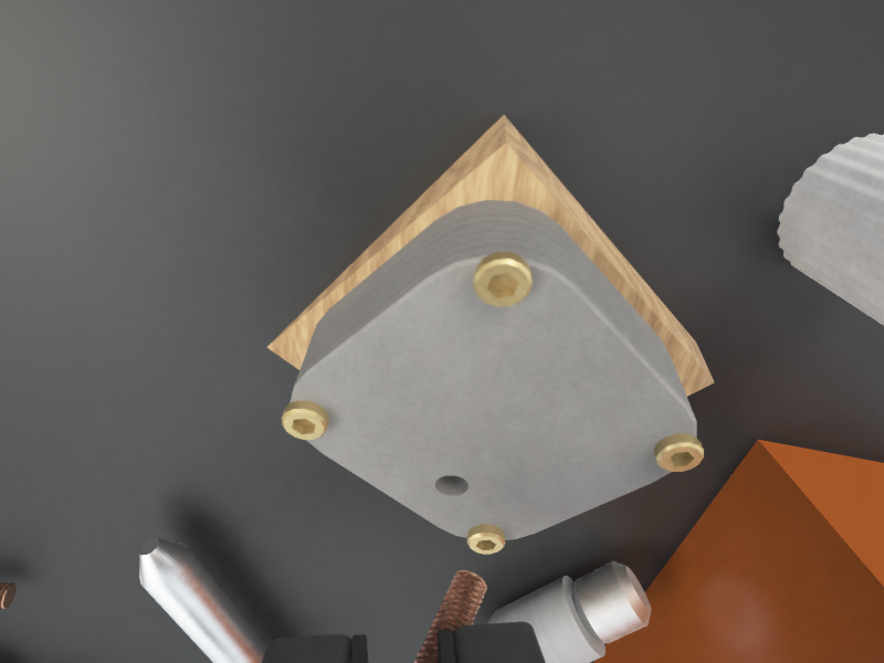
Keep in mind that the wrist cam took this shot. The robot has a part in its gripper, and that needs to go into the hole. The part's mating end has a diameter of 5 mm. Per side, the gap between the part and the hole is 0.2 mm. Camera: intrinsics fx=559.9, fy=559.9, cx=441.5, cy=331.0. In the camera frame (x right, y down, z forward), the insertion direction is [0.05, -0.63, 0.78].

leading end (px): (471, 580)
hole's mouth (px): (451, 485)
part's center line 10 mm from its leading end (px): (441, 647)
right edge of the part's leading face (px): (487, 587)
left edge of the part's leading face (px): (456, 573)
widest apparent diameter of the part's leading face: 35 px
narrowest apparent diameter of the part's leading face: 16 px
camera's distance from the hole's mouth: 9.5 cm
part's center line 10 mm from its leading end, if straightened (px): (470, 655)
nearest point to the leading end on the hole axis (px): (447, 576)
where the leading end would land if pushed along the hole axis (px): (472, 489)

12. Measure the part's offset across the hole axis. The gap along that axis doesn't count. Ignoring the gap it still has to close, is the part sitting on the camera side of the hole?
No

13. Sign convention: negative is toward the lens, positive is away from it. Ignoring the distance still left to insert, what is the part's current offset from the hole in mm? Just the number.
0.7

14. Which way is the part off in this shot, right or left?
It's off to the right.

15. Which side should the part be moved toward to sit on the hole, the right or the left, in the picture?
left
